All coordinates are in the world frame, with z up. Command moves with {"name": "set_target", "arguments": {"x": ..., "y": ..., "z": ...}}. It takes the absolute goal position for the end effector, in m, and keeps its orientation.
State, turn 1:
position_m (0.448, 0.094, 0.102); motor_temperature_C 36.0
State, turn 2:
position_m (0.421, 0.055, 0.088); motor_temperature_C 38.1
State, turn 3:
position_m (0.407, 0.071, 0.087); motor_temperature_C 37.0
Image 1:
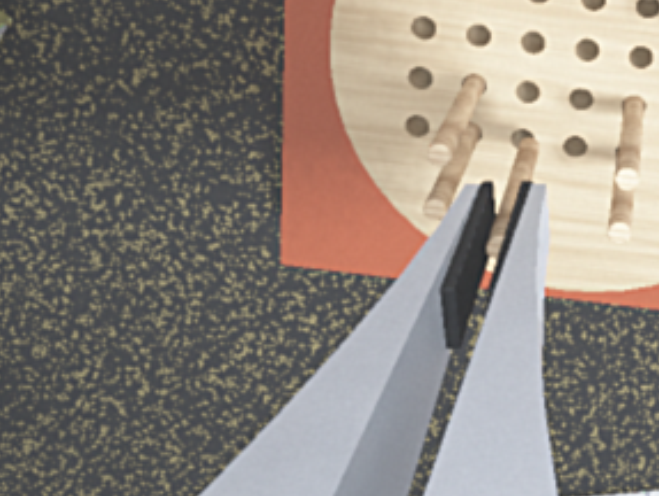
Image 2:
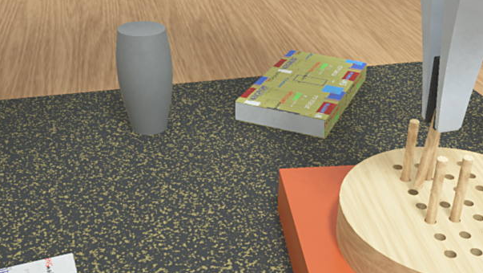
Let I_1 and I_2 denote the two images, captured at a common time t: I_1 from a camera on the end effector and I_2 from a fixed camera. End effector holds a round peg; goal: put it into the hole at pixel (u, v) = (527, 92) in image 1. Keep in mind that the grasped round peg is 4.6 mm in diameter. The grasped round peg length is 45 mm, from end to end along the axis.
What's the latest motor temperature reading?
37.0 C

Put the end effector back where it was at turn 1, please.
{"name": "set_target", "arguments": {"x": 0.448, "y": 0.094, "z": 0.102}}

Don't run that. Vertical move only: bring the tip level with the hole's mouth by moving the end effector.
{"name": "set_target", "arguments": {"x": 0.407, "y": 0.071, "z": 0.083}}

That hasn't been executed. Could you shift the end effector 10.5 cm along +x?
{"name": "set_target", "arguments": {"x": 0.512, "y": 0.071, "z": 0.087}}
